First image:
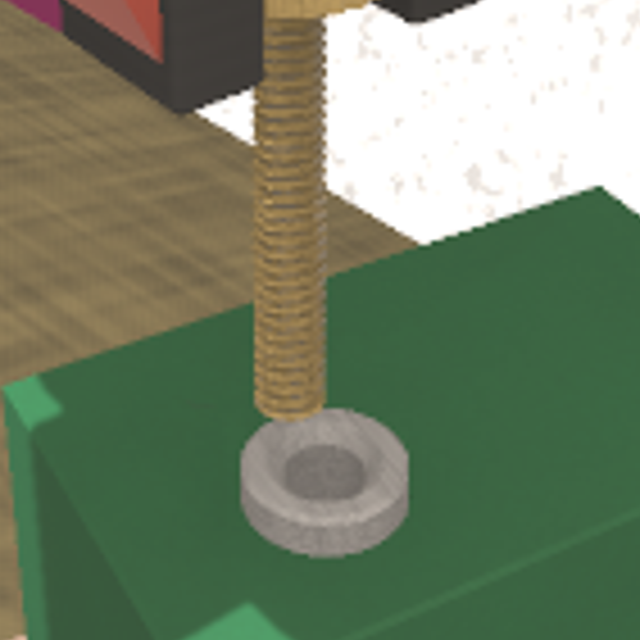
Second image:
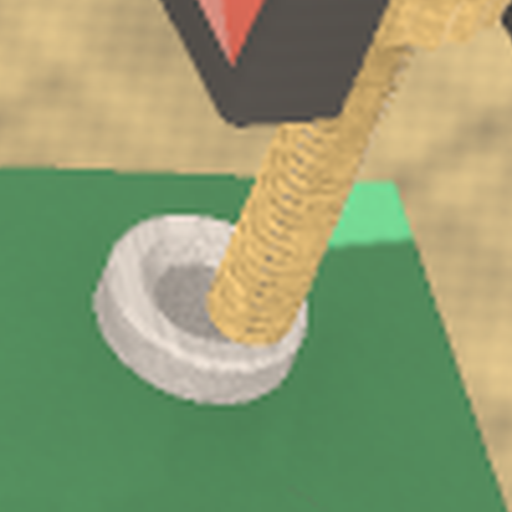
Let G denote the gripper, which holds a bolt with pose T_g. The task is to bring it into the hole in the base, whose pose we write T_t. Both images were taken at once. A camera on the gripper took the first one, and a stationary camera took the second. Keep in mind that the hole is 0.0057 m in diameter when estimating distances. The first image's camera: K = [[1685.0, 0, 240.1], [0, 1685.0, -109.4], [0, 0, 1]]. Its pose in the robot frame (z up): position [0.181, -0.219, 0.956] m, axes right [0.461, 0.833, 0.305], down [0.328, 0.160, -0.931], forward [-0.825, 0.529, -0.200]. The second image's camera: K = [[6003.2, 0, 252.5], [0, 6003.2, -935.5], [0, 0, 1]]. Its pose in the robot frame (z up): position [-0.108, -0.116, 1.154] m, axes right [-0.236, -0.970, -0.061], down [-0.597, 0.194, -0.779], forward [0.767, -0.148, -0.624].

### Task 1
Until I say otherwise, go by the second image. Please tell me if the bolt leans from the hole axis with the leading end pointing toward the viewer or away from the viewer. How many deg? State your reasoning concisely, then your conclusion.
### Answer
If it were straight, the bolt would be seen about 47° from end-on
It's seen about 40° from end-on
Its tail end leans 47 - 40 = 7° toward the viewer, so its leading end points away from the viewer
Final answer: away, 7°
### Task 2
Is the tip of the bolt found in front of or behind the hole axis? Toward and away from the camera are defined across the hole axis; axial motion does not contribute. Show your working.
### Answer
The second image: leading end at (249, 311), hole at (210, 287)
The first image: leading end at (289, 402), hole at (324, 459)
Let g be the gap along the axis, d the offset away from the second image's camera, and s the offset to the right in the second image
s ≈ 2.4 mm
In the second image it looks -0.3 mm out along the axis: 0.74 g + 0.68 d = -0.3
In the first image it looks 3.7 mm out along the axis: 0.75 g - 0.66 d + 0.01 s = 3.7
Solving: g = 2.3 mm, d = -2.9 mm
Final answer: in front
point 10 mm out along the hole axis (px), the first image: (323, 336)
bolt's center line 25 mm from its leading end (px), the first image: (289, 58)
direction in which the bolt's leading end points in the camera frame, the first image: [0.01, 0.97, 0.26]
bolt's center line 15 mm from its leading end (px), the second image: (323, 137)
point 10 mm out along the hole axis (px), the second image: (266, 158)
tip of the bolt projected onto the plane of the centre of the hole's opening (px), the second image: (236, 340)
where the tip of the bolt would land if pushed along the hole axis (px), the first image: (290, 429)
